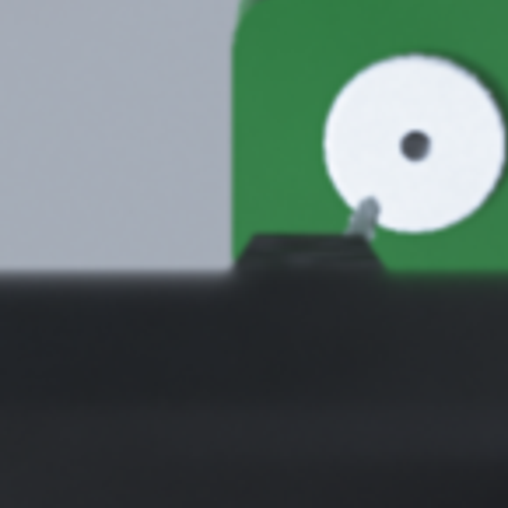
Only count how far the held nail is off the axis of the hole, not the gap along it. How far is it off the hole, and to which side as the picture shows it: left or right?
4 mm to the left
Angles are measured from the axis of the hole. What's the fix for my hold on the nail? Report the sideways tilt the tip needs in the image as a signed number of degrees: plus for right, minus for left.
-8°
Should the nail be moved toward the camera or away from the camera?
away from the camera
